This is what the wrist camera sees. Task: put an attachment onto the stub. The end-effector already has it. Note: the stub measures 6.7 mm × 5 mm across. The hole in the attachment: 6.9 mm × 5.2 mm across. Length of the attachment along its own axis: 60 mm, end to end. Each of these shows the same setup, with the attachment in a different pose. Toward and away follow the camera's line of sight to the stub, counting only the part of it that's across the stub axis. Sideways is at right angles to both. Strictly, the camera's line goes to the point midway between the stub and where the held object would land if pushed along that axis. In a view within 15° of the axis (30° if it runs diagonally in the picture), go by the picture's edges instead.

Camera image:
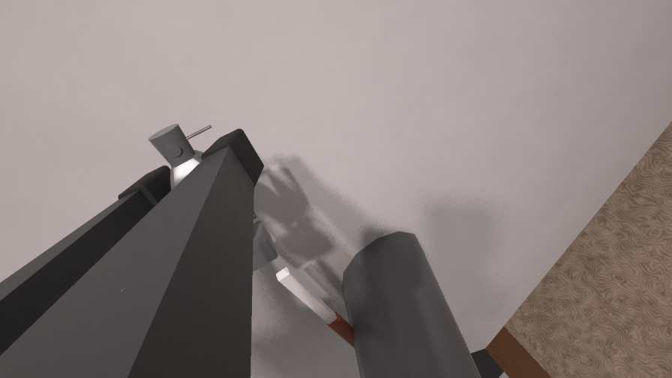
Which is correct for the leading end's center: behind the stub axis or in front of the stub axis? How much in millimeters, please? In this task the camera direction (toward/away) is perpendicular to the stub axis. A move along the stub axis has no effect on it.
In front, 8.3 mm
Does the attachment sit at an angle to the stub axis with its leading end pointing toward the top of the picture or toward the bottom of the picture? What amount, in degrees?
Down, 9°
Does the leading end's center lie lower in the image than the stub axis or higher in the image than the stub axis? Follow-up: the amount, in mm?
Lower, 2.2 mm
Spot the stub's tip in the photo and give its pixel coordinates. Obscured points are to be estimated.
(281, 272)
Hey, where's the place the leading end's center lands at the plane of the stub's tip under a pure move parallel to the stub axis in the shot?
(288, 285)

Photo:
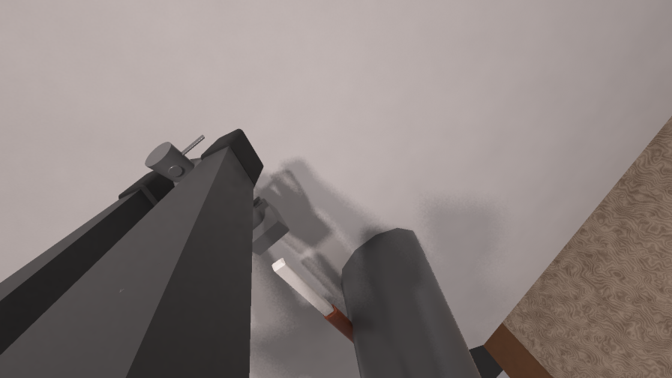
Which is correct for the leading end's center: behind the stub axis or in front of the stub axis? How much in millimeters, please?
In front, 1.9 mm
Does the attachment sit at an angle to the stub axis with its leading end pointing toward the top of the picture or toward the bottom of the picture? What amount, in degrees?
Up, 7°
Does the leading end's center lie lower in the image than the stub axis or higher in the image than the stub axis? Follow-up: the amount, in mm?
Higher, 7.4 mm
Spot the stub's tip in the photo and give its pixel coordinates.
(277, 263)
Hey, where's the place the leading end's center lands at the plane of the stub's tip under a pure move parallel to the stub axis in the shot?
(290, 254)

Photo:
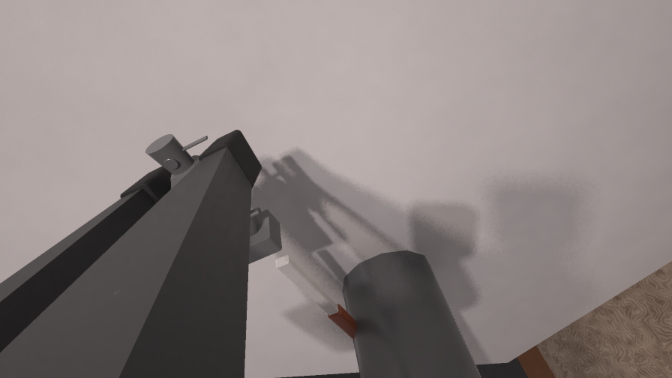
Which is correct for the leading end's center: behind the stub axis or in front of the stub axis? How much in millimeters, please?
0.0 mm
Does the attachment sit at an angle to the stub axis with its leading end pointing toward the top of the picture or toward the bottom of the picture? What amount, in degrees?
0°
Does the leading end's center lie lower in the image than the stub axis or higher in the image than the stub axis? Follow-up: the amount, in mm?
0.0 mm
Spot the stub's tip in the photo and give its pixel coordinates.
(280, 260)
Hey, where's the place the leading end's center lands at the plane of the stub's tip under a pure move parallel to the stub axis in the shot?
(280, 260)

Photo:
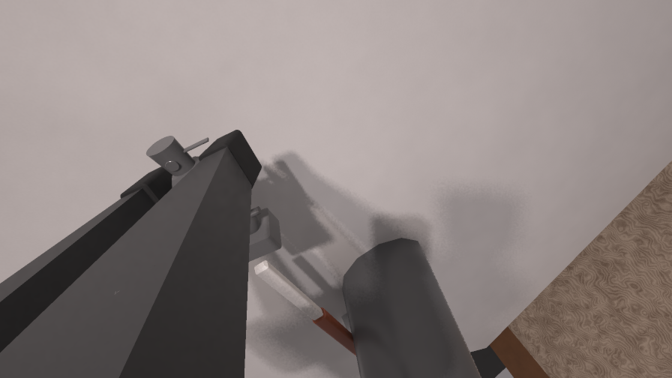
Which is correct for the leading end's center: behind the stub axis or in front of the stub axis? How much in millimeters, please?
In front, 0.8 mm
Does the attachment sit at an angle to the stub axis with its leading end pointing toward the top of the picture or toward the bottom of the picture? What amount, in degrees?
Up, 1°
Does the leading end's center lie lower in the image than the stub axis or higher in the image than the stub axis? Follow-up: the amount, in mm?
Higher, 8.8 mm
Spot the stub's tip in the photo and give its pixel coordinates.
(259, 266)
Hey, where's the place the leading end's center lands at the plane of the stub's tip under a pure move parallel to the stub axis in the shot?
(274, 251)

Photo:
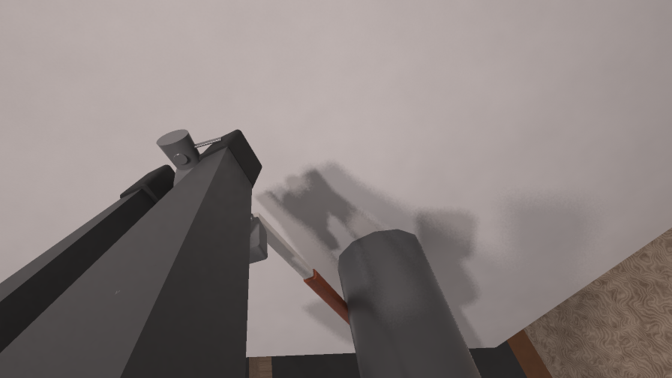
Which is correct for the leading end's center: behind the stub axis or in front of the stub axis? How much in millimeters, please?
In front, 17.1 mm
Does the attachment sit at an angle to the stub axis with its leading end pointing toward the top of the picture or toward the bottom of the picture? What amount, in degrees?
Down, 10°
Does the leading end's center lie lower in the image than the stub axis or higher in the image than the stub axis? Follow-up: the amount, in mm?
Lower, 11.6 mm
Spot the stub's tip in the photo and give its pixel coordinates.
(251, 216)
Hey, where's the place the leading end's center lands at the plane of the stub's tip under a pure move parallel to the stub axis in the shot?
(250, 251)

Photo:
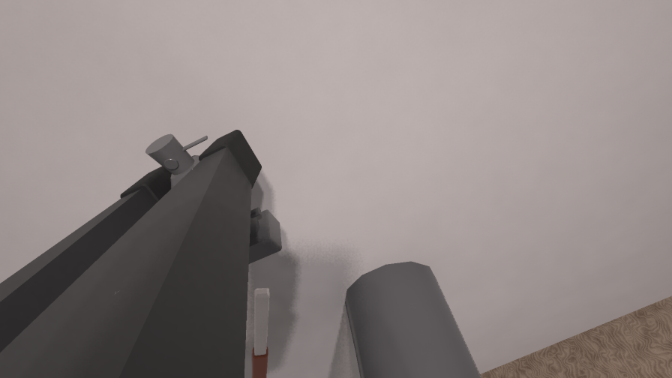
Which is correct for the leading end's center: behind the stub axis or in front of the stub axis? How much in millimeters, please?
Behind, 7.8 mm
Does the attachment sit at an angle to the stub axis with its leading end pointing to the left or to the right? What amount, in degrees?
Right, 32°
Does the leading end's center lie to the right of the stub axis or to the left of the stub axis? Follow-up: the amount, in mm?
Left, 0.2 mm
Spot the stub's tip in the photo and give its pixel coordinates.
(262, 291)
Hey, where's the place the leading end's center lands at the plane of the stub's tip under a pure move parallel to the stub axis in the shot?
(262, 276)

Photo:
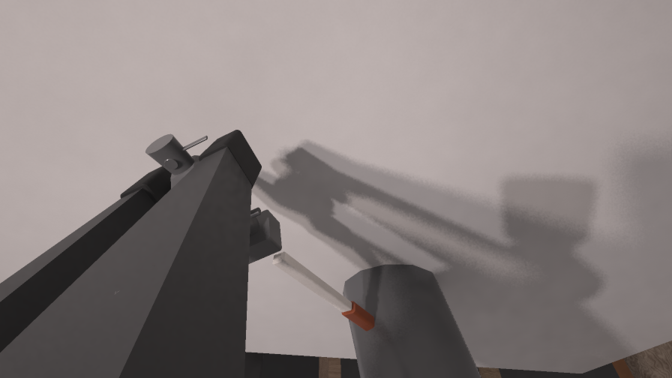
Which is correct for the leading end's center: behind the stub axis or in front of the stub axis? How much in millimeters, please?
Behind, 1.0 mm
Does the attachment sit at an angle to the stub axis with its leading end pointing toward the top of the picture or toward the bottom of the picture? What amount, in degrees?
Down, 5°
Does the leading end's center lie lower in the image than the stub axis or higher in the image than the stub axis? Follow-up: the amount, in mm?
Higher, 1.1 mm
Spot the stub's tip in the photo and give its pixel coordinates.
(277, 256)
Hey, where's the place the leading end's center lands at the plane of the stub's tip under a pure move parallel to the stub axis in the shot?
(277, 253)
